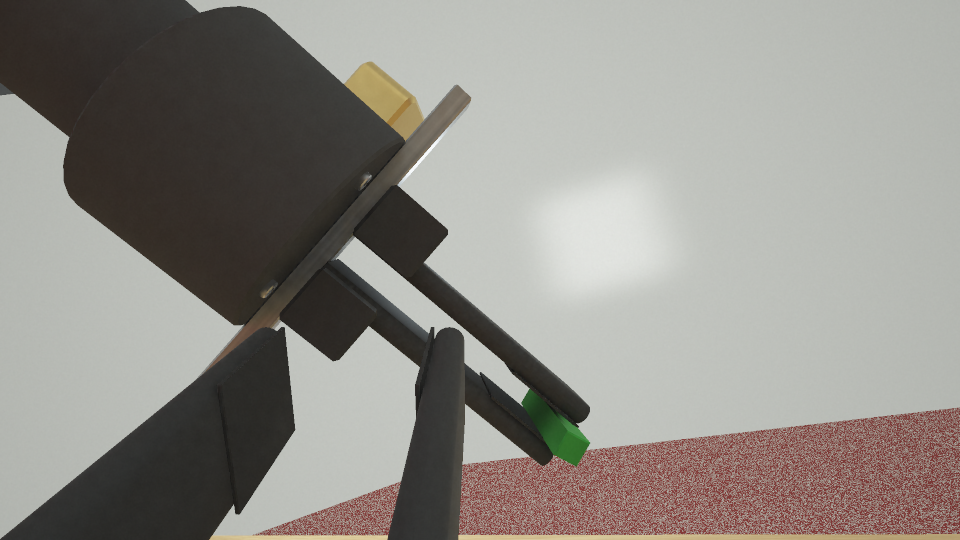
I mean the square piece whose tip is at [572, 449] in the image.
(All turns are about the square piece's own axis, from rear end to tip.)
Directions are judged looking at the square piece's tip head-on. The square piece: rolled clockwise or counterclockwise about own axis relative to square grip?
Counterclockwise
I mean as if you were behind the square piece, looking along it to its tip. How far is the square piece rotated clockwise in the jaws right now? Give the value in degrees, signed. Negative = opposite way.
11
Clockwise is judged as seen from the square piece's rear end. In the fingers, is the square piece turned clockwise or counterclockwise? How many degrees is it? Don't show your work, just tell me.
11 degrees clockwise
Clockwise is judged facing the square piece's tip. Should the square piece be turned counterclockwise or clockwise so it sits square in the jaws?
Clockwise
